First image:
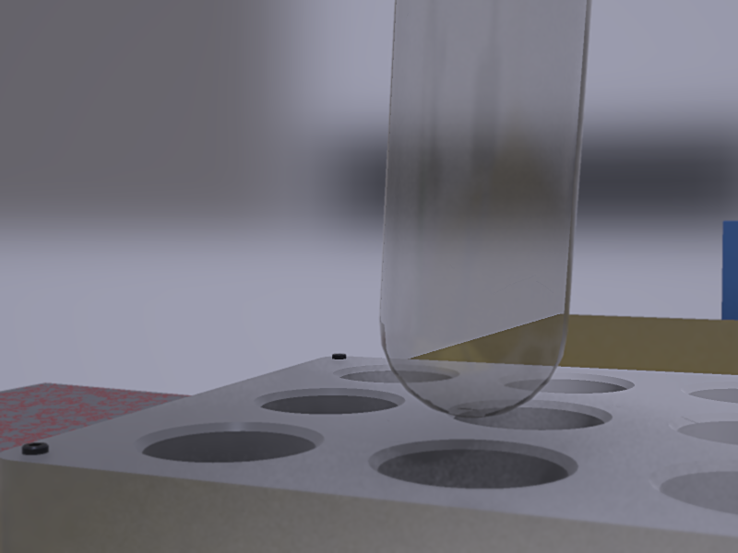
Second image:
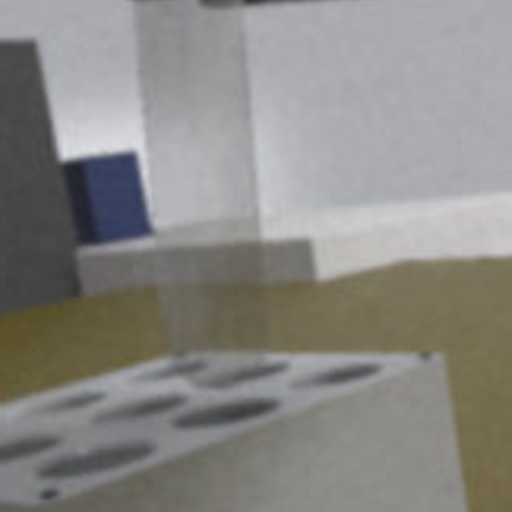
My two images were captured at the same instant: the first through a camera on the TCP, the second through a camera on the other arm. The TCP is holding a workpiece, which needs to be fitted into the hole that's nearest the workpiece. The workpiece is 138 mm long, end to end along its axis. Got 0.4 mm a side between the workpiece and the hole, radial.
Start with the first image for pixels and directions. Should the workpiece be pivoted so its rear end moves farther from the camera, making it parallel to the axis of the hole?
yes
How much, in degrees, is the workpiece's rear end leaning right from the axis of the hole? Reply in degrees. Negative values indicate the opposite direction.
3.2
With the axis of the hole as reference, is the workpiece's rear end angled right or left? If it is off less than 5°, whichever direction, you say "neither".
neither
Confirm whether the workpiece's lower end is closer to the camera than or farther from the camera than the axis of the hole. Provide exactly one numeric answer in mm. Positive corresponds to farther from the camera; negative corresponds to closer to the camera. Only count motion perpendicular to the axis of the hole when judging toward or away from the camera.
-0.5
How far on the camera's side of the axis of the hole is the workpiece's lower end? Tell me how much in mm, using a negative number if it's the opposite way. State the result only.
0.5
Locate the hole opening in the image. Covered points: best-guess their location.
[472, 461]
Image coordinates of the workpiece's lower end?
[467, 413]
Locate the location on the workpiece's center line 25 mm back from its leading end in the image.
[477, 246]
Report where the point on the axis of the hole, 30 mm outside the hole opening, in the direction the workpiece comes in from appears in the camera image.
[472, 261]
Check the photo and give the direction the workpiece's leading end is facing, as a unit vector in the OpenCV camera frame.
[-0.05, 0.99, 0.11]
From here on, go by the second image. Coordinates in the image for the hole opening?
[226, 412]
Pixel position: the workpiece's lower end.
[221, 387]
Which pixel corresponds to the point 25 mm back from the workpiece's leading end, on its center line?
[213, 297]
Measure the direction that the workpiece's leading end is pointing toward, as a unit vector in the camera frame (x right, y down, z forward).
[0.05, 0.99, 0.13]
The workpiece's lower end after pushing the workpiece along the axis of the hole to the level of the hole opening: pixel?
[226, 413]
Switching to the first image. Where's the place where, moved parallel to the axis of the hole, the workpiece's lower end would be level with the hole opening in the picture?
[466, 462]
